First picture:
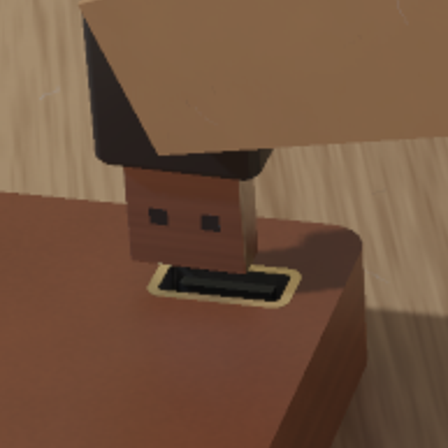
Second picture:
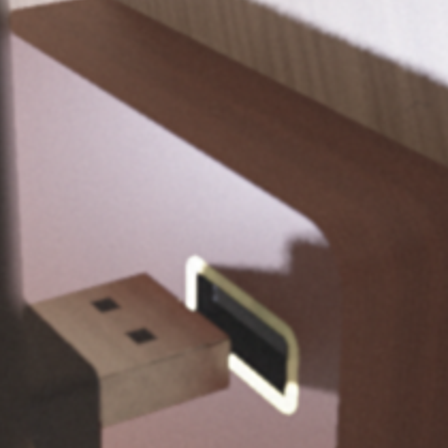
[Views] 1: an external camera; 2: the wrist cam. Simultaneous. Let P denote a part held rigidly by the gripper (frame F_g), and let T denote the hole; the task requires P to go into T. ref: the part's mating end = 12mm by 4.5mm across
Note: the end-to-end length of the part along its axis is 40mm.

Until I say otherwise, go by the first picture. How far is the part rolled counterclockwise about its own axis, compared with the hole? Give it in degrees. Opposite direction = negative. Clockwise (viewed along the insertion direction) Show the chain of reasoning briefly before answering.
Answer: Across its tip, its midline runs from [137, 249] to [252, 264]
Matched to the hole, that would run from [137, 250] to [252, 264]
So it's rolled about 0°
Answer: 0

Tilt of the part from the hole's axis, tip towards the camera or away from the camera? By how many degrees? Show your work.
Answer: Tip at [194, 257]
10 mm back along its center line: [188, 169]
If it were straight, that would be at [186, 168]
The difference has a component of 1.1 px towards the camera
At about 5.21 px/mm, that's 1.1 / 5.21 = 0.2 mm
Its rear end leans asin(0.2 / 10) = 1° that way, so its tip points away from the camera
Answer: away, 1 degree

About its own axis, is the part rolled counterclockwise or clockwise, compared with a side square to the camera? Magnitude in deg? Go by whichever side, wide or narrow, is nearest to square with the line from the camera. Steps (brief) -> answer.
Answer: Across its tip, its midline runs from [137, 249] to [252, 264]
Square to the camera, that would run from [134, 260] to [255, 253]
So it's rolled about 19° clockwise
Answer: clockwise, 19 degrees

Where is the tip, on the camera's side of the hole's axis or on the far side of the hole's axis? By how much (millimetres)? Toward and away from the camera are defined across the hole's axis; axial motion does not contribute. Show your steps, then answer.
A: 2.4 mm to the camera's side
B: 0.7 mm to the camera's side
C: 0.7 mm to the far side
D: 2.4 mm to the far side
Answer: The first picture: tip at [194, 257], hole at [224, 282]
The second picture: tip at [187, 327], hole at [239, 331]
Let g be the gap along the axis, d the offset away from the first picture's camera, and s the offset to the right in the first picture
s ≈ -2.7 mm
In the first picture it looks 2.8 mm out along the axis: 0.85 g + 0.53 d = 2.8
In the second picture it looks -1.4 mm across the axis (down is positive): -0.96 d + 0.27 s = -1.4
Solving: g = 2.9 mm, d = 0.7 mm
Answer: C

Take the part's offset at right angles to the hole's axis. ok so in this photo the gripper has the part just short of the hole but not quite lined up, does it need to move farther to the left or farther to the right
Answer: farther to the right

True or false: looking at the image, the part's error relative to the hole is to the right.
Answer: False
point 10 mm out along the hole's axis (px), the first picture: [217, 195]
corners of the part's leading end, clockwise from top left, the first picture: [144, 237], [259, 252], [246, 276], [130, 262]
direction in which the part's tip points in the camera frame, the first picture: [0.03, 0.77, 0.64]
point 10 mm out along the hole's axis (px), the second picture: [124, 363]
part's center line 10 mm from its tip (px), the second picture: [73, 360]
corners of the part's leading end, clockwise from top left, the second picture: [146, 269], [232, 336], [232, 389], [147, 318]
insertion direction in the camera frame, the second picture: [0.93, -0.18, 0.33]
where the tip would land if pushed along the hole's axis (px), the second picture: [219, 318]
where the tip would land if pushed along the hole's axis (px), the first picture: [196, 281]

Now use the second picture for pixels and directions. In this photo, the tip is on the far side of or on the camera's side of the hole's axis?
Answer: far side

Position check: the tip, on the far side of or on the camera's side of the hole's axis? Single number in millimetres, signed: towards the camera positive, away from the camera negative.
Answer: -2.5
